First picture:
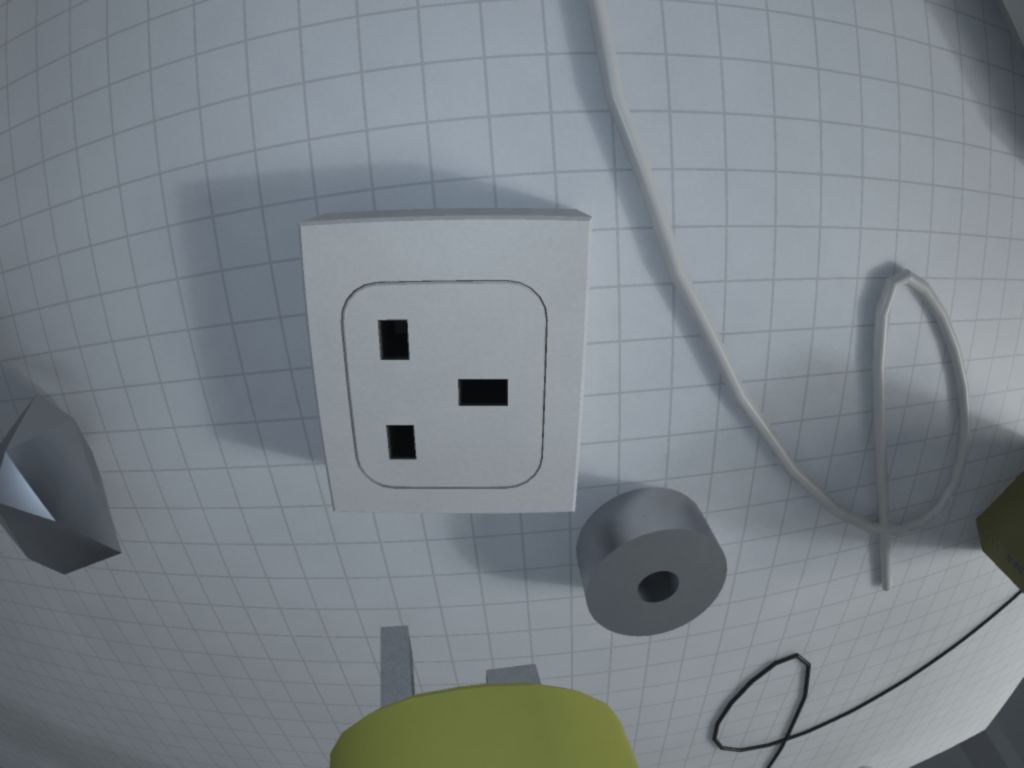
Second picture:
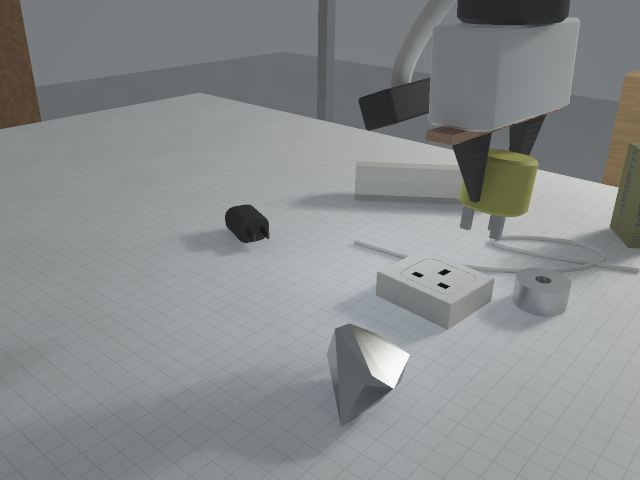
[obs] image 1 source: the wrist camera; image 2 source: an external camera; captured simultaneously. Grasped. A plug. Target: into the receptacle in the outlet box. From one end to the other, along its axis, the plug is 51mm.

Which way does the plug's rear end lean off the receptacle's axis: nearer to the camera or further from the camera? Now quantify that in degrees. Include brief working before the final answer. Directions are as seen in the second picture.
Tip at (487, 231)
50 mm back along its center line: (502, 156)
If it were straight, that would be at (497, 158)
The difference has a component of 2.8 px further from the camera
At about 0.46 px/mm, that's 2.8 / 0.46 = 6.1 mm
Its rear end leans asin(6.1 / 50) = 7° that way, so its tip points nearer to the camera
Answer: 7° further

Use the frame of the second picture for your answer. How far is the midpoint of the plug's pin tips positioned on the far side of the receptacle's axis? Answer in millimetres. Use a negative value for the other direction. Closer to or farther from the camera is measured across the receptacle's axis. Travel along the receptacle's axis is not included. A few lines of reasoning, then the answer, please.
The second picture: tip at (487, 231), receptacle at (438, 275)
The first picture: tip at (464, 677), receptacle at (445, 392)
Let g be the gap along the axis, d the offset away from the second picture's camera, and s the offset to the right in the second picture
s ≈ 28.9 mm
In the second picture it looks 32.3 mm out along the axis: 0.89 g + 0.47 d - 0.02 s = 32.3
In the first picture it looks 44.6 mm out along the axis: 0.4 g - 0.62 d + 0.68 s = 44.6
Solving: g = 43.4 mm, d = -12.2 mm
Answer: -12.2

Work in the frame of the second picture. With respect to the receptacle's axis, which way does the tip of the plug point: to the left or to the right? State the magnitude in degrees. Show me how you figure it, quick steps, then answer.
Tip at (487, 231)
50 mm back along its center line: (502, 156)
If it were straight, that would be at (497, 158)
The difference has a component of 5.4 px to the right
At about 1.66 px/mm, that's 5.4 / 1.66 = 3.3 mm
Its rear end leans asin(3.3 / 50) = 4° that way, so its tip points to the left
Answer: 4° left

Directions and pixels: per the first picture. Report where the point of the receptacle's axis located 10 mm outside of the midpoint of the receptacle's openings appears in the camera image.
(441, 414)

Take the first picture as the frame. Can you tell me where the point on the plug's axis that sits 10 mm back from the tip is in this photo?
(471, 727)

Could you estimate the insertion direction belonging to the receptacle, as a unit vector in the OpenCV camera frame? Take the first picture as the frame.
[-0.04, -0.38, 0.93]

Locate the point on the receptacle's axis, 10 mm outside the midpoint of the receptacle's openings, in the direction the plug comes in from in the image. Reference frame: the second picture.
(439, 263)

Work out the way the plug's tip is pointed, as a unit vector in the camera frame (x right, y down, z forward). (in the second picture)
[-0.11, 0.94, 0.32]

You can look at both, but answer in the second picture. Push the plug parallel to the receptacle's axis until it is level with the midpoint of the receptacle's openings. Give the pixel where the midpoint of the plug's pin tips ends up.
(479, 289)

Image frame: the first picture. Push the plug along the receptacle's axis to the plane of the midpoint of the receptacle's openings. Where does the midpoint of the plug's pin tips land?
(469, 521)
